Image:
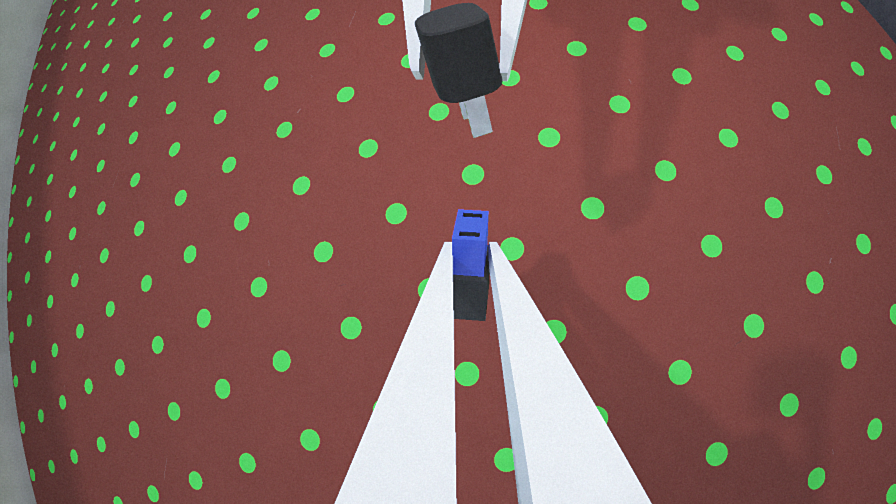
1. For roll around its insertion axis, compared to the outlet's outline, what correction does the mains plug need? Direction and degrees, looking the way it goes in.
Clockwise 19°

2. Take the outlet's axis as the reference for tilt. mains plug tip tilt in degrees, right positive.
12

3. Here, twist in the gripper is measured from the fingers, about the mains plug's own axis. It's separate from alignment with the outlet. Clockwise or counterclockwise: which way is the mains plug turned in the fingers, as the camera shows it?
counterclockwise

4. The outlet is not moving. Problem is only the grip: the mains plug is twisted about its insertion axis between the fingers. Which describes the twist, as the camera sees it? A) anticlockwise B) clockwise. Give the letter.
A

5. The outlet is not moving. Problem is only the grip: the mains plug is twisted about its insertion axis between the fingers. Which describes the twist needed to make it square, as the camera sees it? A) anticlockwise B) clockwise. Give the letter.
B

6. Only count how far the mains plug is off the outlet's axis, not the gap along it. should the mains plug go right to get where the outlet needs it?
no

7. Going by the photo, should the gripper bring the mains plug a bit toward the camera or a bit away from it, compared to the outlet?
A bit away from the camera, 2.1 mm.

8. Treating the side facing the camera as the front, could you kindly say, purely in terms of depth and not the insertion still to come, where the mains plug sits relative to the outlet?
In front of it

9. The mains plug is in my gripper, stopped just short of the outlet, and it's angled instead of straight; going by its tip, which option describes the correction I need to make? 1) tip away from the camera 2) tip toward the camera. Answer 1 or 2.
2

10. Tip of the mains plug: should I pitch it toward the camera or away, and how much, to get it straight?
Toward, 10°
